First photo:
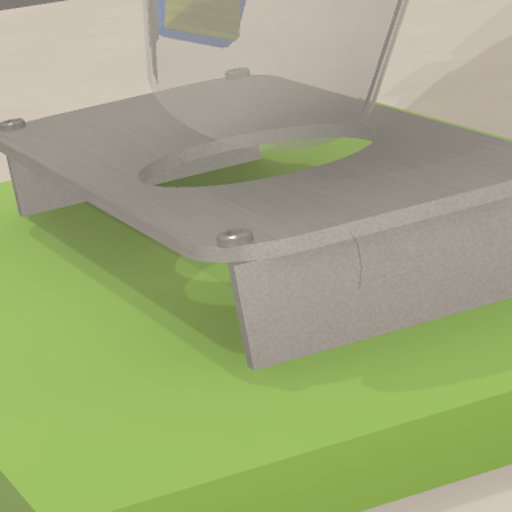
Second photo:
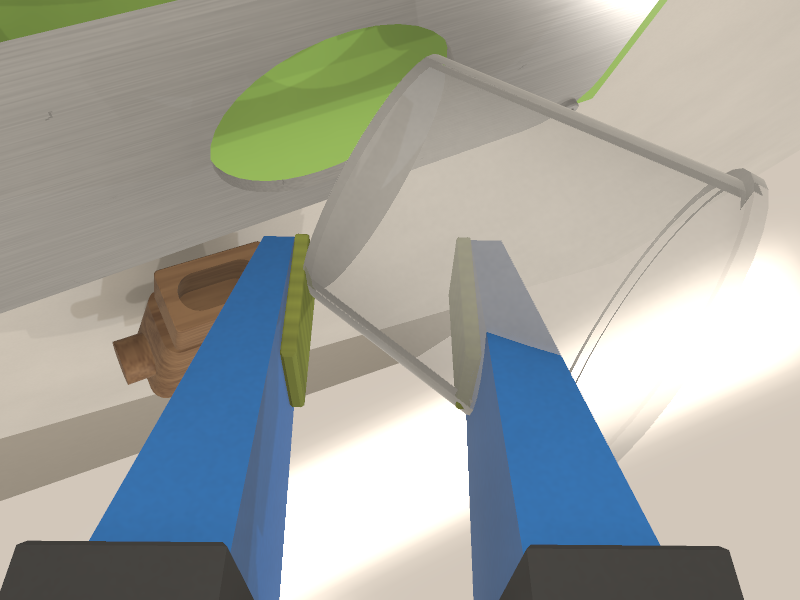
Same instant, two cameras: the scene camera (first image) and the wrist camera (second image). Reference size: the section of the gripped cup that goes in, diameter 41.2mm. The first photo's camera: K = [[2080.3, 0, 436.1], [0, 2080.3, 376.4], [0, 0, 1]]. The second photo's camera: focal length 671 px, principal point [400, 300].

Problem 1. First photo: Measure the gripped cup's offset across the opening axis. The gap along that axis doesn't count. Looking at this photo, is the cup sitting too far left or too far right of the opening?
It's sitting too far right.

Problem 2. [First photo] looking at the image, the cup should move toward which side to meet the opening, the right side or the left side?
the left side

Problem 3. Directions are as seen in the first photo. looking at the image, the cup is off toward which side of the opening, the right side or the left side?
the right side

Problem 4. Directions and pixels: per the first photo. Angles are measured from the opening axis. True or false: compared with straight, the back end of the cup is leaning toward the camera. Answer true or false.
true

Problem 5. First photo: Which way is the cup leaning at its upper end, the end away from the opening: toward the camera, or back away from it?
Toward the camera

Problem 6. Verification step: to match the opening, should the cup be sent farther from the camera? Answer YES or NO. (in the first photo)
NO

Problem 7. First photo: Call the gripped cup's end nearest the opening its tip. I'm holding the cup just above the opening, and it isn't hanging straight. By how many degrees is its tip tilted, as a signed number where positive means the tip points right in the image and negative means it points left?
-14°
